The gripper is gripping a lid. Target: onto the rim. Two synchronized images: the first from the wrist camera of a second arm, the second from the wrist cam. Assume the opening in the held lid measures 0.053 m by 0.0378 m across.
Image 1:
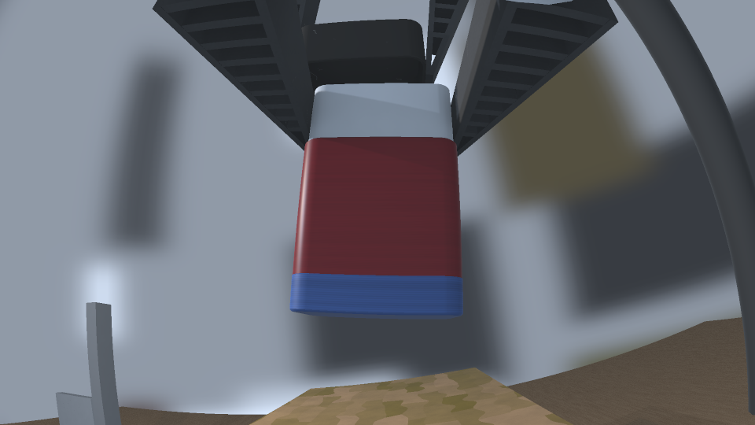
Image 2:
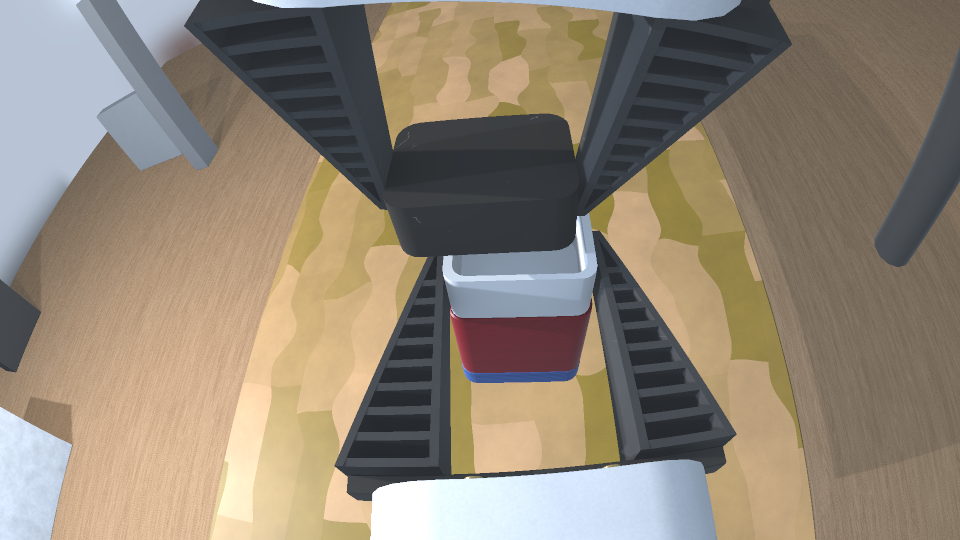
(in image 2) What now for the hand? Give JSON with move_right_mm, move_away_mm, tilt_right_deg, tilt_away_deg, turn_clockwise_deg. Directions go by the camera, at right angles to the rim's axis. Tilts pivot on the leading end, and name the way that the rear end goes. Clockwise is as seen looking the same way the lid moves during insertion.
{"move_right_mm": 10.1, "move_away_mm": -2.5, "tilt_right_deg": 2, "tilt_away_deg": 0, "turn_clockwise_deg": 0}
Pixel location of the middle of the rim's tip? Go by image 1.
(383, 110)
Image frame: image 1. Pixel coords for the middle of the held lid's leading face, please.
(360, 88)
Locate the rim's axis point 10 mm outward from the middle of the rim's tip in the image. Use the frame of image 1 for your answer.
(383, 90)
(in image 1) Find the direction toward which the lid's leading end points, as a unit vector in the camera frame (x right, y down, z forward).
[0.00, 0.95, -0.30]
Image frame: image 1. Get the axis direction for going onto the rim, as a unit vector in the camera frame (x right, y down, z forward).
[-0.03, 0.96, -0.29]
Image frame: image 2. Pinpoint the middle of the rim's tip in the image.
(519, 237)
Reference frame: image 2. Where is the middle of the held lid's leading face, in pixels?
(487, 206)
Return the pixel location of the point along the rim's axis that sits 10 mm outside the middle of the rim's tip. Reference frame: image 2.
(518, 217)
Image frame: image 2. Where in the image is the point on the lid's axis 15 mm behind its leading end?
(482, 173)
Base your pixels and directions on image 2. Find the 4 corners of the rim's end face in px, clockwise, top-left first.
(448, 202), (586, 198), (599, 278), (441, 282)
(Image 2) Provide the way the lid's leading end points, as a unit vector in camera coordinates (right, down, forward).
[0.11, 0.59, 0.80]
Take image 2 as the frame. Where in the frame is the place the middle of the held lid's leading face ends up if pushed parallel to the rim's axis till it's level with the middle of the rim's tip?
(490, 233)
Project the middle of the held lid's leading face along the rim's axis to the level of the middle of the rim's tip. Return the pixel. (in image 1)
(359, 113)
